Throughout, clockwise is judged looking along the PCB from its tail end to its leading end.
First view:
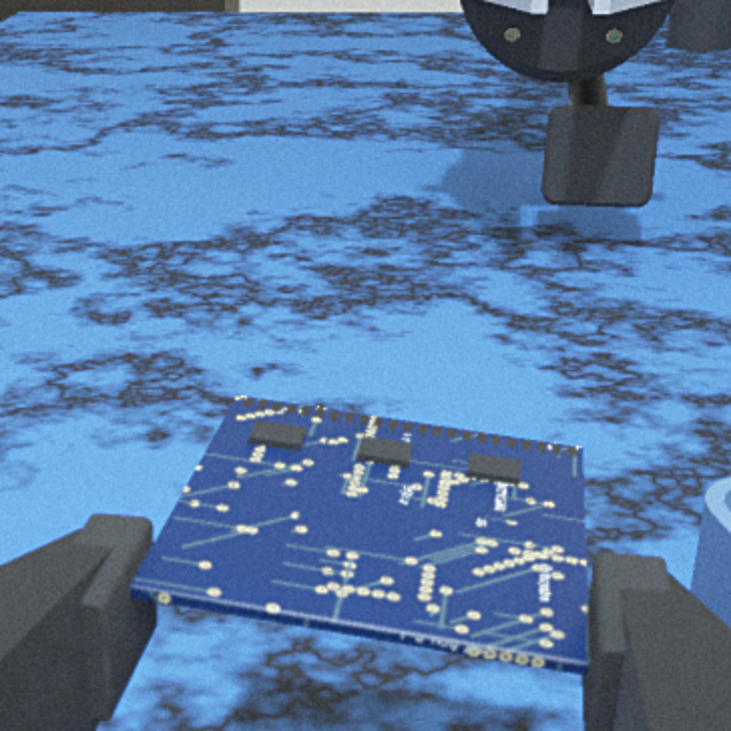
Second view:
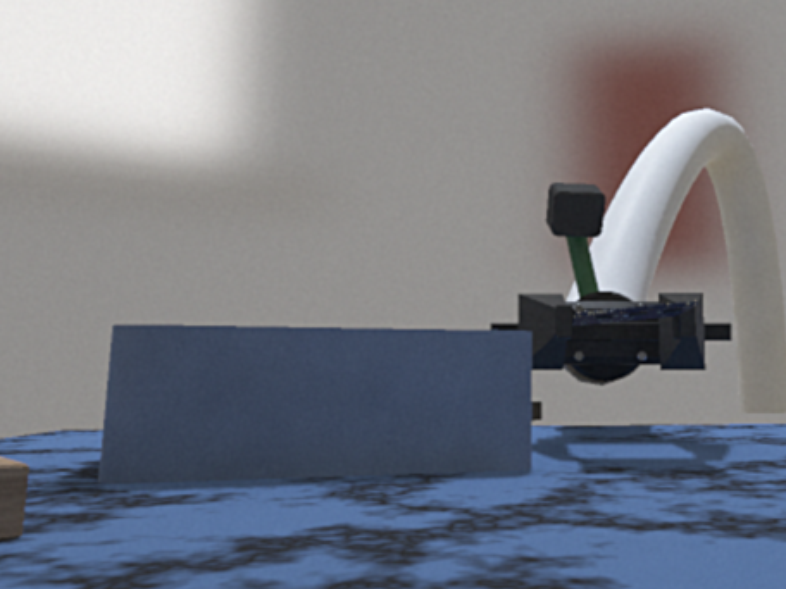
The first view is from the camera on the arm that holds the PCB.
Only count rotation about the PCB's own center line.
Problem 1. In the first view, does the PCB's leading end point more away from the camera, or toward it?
Away

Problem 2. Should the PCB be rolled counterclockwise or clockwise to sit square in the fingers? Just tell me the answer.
Counterclockwise
